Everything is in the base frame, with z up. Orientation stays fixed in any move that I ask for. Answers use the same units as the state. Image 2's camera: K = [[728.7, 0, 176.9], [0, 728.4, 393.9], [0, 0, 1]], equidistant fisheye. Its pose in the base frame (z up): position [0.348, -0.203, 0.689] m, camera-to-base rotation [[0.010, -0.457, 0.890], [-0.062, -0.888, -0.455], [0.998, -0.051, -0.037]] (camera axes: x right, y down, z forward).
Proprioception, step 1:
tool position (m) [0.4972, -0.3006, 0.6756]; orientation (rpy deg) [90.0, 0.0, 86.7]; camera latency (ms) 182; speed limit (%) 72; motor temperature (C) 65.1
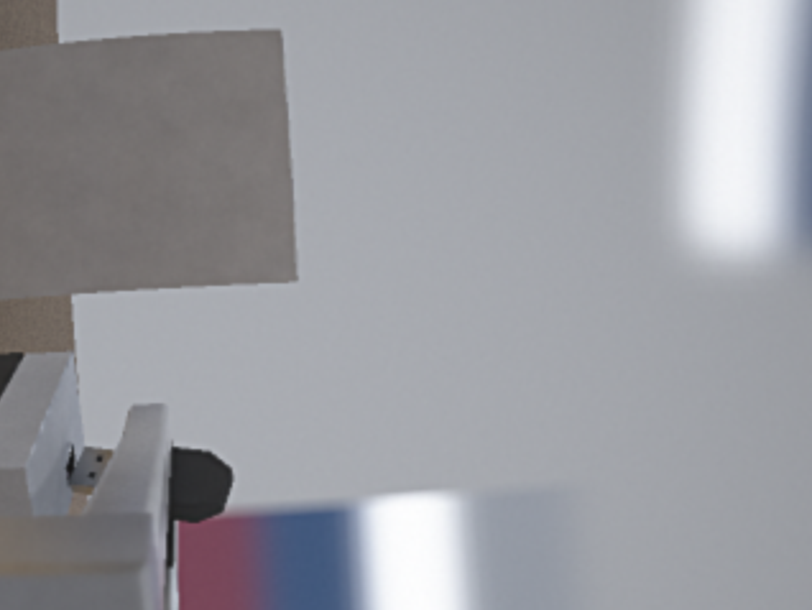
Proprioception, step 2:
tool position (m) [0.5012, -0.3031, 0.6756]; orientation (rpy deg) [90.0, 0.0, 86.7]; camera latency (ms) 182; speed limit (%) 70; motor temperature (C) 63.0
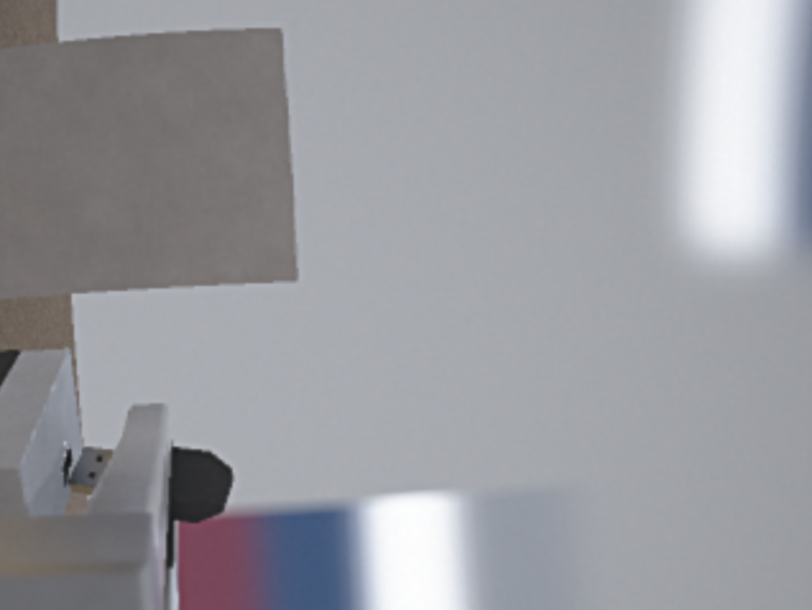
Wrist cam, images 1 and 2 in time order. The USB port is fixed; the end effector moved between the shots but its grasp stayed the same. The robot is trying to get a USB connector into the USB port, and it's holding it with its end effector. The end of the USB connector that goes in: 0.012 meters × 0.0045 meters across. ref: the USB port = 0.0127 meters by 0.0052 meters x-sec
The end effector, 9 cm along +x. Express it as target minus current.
[0.0900, 0.0000, 0.0000]

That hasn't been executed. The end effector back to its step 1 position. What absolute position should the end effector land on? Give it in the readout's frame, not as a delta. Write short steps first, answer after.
Now at [0.5012, -0.3031, 0.6756]
Move by [-0.0040, 0.0025, 0.0000]
x: 0.5012 - 0.0040 = 0.4972
y: -0.3031 + 0.0025 = -0.3006
z: 0.6756 + 0.0000 = 0.6756
Answer: [0.4972, -0.3006, 0.6756]
